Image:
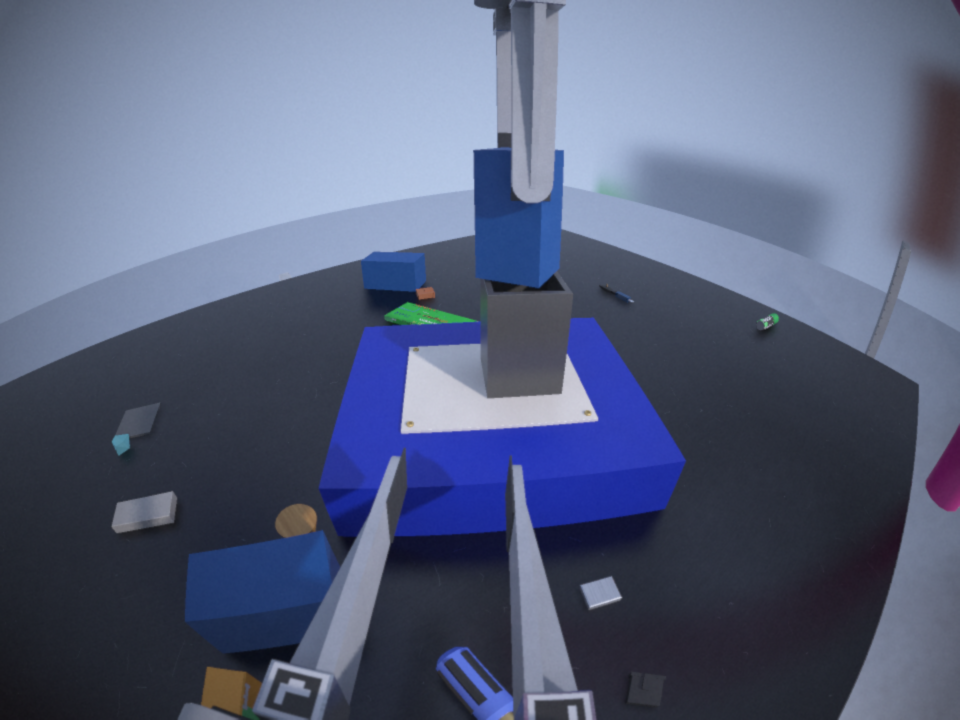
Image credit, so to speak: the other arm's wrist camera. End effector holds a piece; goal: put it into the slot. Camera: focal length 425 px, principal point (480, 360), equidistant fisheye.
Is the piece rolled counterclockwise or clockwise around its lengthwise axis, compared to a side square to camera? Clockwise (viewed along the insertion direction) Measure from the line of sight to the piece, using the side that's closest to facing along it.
clockwise

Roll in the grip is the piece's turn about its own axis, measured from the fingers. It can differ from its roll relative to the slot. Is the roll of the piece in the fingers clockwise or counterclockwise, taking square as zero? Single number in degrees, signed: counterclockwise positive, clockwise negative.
-31.5

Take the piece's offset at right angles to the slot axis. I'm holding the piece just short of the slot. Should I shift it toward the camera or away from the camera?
I should shift it toward the camera.

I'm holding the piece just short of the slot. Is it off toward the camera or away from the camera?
It's off away from the camera.

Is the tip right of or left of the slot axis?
left

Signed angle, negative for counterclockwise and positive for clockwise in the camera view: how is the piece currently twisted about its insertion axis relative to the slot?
31.5°

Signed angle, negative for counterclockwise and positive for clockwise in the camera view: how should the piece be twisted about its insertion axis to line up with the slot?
-31.5°

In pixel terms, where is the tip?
(519, 272)

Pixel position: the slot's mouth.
(523, 278)

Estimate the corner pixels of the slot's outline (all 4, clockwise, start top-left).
(486, 268), (548, 266), (565, 290), (493, 292)

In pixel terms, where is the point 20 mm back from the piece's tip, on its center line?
(519, 243)

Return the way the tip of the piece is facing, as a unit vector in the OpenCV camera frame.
[0.01, 0.86, 0.51]

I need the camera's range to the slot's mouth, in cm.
27.4 cm

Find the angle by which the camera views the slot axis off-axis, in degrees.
69.2

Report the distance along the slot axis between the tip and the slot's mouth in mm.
2.3 mm

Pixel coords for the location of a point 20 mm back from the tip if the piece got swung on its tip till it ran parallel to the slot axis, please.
(520, 243)

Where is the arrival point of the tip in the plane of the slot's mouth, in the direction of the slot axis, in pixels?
(519, 275)
